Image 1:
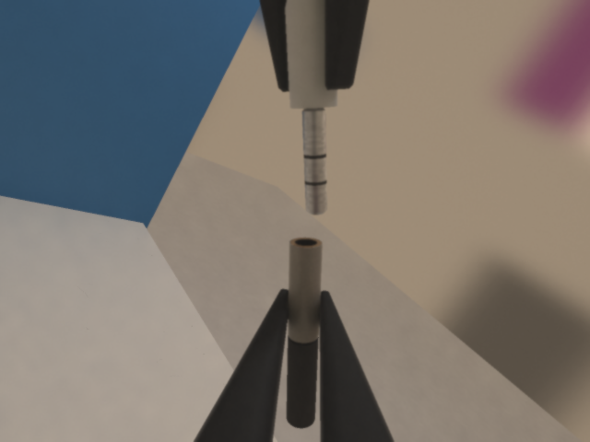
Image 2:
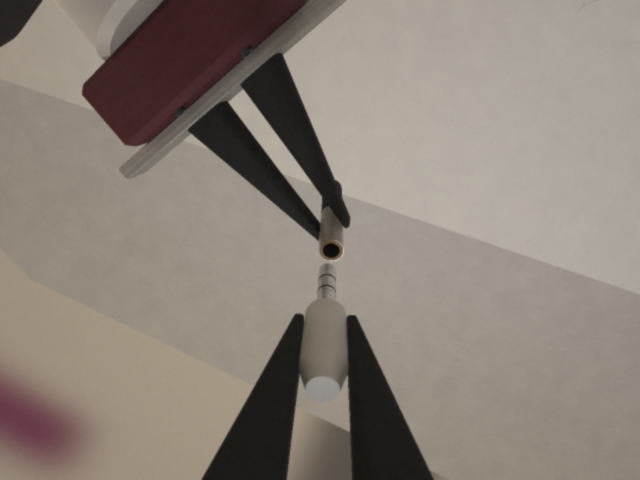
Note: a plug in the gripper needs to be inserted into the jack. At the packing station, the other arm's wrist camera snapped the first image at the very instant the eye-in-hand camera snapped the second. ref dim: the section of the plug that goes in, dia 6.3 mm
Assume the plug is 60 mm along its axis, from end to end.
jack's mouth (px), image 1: (305, 242)
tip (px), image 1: (316, 212)
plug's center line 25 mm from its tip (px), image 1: (314, 126)
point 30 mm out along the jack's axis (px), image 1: (309, 140)
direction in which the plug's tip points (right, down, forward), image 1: [0.05, 0.94, 0.34]
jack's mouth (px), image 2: (331, 250)
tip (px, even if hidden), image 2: (327, 269)
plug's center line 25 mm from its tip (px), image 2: (326, 306)
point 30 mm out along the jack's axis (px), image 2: (330, 298)
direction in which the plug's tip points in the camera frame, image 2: [0.04, -0.40, 0.91]
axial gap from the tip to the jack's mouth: 0.89 cm
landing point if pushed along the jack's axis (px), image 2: (327, 257)
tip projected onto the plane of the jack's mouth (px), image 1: (315, 241)
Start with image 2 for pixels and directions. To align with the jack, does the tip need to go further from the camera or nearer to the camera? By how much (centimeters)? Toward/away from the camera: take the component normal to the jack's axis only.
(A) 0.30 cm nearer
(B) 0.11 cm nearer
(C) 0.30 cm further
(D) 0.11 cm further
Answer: A
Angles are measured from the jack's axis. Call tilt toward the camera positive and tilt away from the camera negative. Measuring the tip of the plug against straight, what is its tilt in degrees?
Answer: -6°
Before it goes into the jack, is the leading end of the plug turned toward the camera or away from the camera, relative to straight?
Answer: away
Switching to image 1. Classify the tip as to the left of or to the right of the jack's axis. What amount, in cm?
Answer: 0.28 cm right
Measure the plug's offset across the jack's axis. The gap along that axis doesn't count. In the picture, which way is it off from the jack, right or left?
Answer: right
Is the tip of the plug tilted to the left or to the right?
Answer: The tip is tilted to the right.
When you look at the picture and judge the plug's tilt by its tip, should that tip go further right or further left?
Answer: The tip should go further left.
